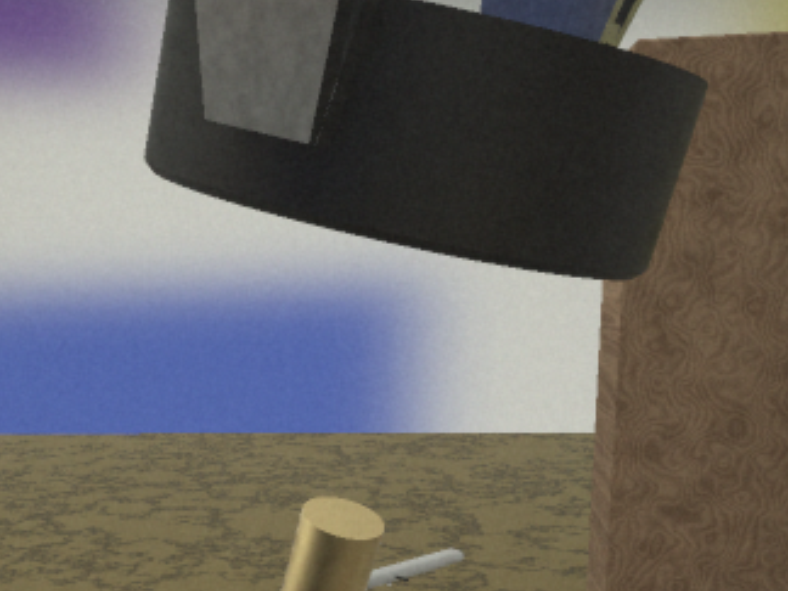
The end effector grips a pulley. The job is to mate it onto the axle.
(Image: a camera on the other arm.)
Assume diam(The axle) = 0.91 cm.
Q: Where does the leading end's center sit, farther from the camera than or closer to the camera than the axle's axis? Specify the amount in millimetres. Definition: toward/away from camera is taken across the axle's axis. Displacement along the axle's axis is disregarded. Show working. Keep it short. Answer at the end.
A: Leading end at [391, 218], axle at [343, 517]
Gap along the axis ≈ 32.1 mm
Pushed straight on, it lands at [310, 524]
Its miss has a component of 15.6 px closer to the camera
Scale that way ≈ 4.26 px/mm
Offset = 15.6 / 4.26 = 3.7 mm
=> closer, 3.7 mm
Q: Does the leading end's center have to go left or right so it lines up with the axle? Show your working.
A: Leading end at [391, 218], axle at [343, 517]
Gap along the axis ≈ 32.1 mm
Pushed straight on, it lands at [310, 524]
Its miss has a component of 30.2 px left
Scale that way ≈ 9.48 px/mm
Offset = 30.2 / 9.48 = 3.2 mm
=> right
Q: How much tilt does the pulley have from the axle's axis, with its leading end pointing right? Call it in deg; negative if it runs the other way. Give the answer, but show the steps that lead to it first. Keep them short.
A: Leading end at [391, 218]
10 mm back along its center line: [419, 101]
If it were straight, that would be at [422, 103]
The difference has a component of 3.1 px left
At about 11.57 px/mm, that's 3.1 / 11.57 = 0.3 mm
Its tail end leans asin(0.3 / 10) = 2° that way, so its leading end points right
=> 2
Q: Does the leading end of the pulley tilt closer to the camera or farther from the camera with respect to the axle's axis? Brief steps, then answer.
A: Leading end at [391, 218]
10 mm back along its center line: [419, 101]
If it were straight, that would be at [422, 103]
The difference has a component of 1.5 px farther from the camera
At about 1.29 px/mm, that's 1.5 / 1.29 = 1.2 mm
Its tail end leans asin(1.2 / 10) = 7° that way, so its leading end points closer to the camera
=> closer
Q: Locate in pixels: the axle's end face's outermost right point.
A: [384, 528]
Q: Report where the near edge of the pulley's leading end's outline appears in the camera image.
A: [379, 241]
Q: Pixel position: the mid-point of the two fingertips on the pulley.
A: [409, 156]
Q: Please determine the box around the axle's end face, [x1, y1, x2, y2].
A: [302, 497, 384, 539]
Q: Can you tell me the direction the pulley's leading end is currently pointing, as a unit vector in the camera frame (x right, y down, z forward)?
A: [-0.20, 0.91, 0.37]
